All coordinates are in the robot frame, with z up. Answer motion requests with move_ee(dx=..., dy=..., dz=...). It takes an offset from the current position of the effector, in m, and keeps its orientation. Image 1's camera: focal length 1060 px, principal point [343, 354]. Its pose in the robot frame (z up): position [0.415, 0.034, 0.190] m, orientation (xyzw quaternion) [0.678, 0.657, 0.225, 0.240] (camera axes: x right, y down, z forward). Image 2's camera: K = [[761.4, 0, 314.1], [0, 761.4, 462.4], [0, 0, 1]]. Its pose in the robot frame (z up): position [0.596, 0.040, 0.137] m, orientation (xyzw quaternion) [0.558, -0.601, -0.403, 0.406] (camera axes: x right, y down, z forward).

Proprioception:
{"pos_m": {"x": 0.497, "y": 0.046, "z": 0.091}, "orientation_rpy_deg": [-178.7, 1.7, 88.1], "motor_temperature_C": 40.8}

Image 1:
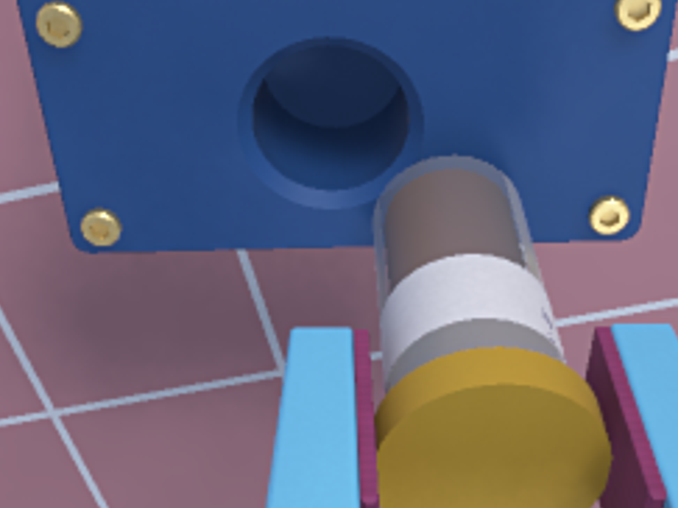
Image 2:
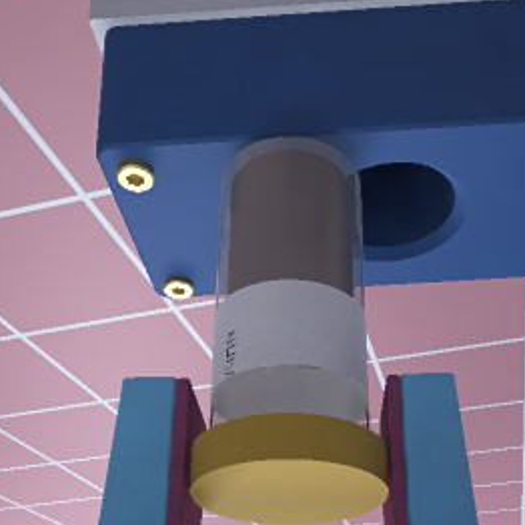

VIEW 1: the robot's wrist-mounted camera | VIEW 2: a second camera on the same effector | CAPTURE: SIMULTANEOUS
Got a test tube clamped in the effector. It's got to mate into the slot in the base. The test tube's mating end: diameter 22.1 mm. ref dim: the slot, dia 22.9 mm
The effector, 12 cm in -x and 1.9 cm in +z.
move_ee(dx=-0.120, dy=0.000, dz=0.019)
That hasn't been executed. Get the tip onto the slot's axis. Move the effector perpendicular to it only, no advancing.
move_ee(dx=-0.014, dy=-0.017, dz=0.000)
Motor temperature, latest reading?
40.8 C
